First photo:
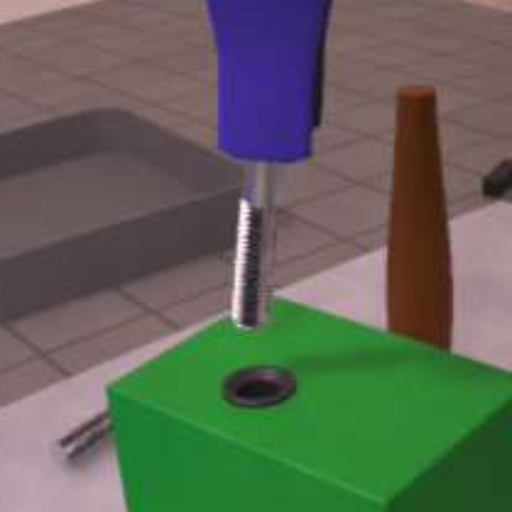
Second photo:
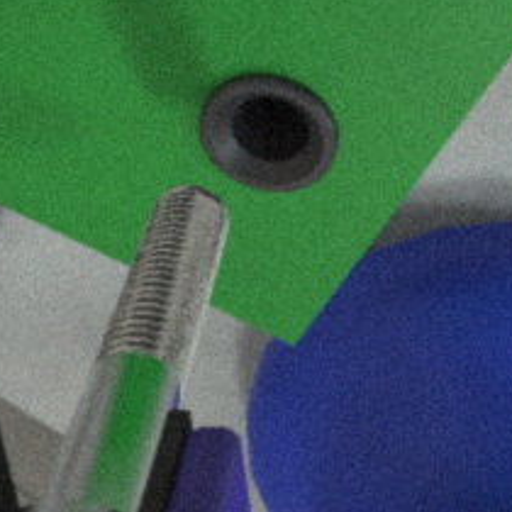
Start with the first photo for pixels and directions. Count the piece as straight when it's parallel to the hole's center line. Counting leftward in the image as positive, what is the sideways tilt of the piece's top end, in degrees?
-8.3°
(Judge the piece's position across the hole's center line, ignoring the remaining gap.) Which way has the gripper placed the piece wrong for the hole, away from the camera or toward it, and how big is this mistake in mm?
Away from the camera, 5.9 mm.
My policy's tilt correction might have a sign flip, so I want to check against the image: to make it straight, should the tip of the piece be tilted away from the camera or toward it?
The tip should be tilted toward the camera.
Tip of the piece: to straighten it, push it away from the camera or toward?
Toward
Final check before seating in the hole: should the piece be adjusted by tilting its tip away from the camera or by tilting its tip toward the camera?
It should be adjusted by tilting its tip 8.2° toward the camera.
